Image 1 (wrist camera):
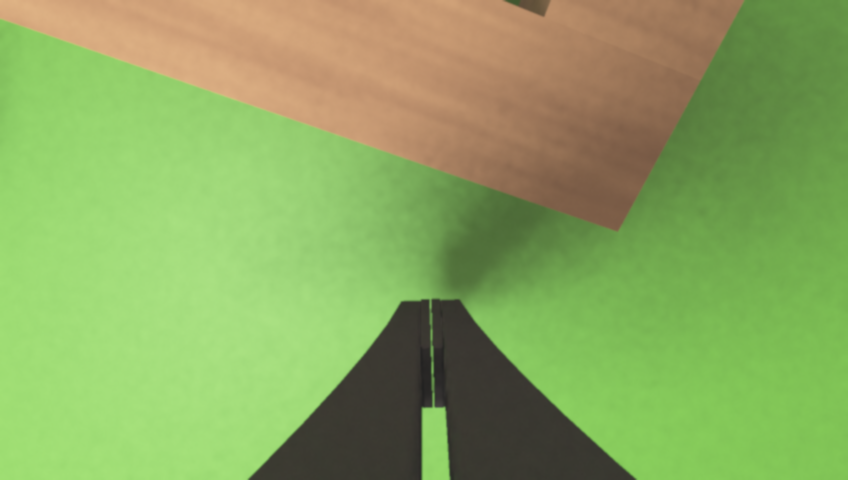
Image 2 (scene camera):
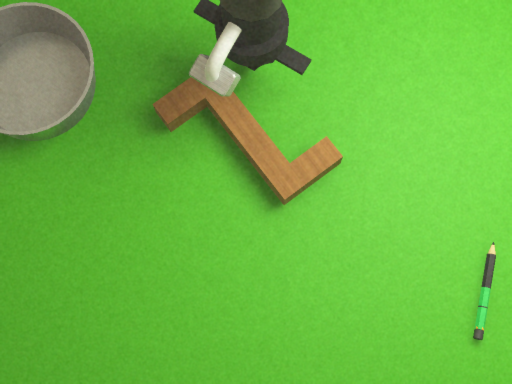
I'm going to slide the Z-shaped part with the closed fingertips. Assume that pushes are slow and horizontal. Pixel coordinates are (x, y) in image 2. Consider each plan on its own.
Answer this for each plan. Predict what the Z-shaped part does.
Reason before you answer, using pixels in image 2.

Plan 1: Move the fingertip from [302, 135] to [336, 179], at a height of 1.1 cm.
Center of mass: [247, 134]
Looking along the push, its line passes 4.7 cm left of the center of mass.
Pushing on the left turns it clockwise.
Answer: It slides, and turns clockwise by about 15° (seen from above).

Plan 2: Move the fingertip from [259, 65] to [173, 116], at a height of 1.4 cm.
Center of mass: [247, 134]
Looking along the push, its line passes 5.9 cm right of the center of mass.
Pushing on the right turns it counterclockwise.
Answer: It slides, and turns counterclockwise by about 35° (seen from above).

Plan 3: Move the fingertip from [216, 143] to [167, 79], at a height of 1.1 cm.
Center of mass: [247, 134]
Looking along the push, its line passes 3.2 cm left of the center of mass.
Pushing on the left turns it clockwise.
Answer: It slides, and turns clockwise by about 10° (seen from above).

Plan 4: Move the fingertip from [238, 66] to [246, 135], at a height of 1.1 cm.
Center of mass: [247, 134]
Looking along the push, its line passes 0.1 cm right of the center of mass.
The fingertip meets that side 59° from head-on, so it slides along it, and the force ends up right of the center of mass.
That turns it counterclockwise.
Answer: It slides, and turns counterclockwise by about 15° (seen from above).

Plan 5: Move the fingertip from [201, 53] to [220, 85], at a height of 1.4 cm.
Center of mass: [247, 134]
Looking along the push, its line passes 0.1 cm left of the center of mass.
That leaves almost no lever to turn it.
Answer: It slides along with almost no turn.

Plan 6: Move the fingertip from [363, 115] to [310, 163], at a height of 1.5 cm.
Center of mass: [247, 134]
Looking along the push, its line passes 6.9 cm left of the center of mass.
Pushing on the left turns it clockwise.
Answer: It slides, and turns clockwise by about 15° (seen from above).

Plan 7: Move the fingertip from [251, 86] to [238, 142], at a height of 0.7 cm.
Center of mass: [247, 134]
Looking along the push, its line passes 0.8 cm right of the center of mass.
Pushing on the right turns it counterclockwise.
Answer: It slides, and turns counterclockwise by about 20° (seen from above).

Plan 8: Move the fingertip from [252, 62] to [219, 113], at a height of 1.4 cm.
Center of mass: [247, 134]
Looking along the push, its line passes 3.8 cm right of the center of mass.
Pushing on the right turns it counterclockwise.
Answer: It slides, and turns counterclockwise by about 15° (seen from above).
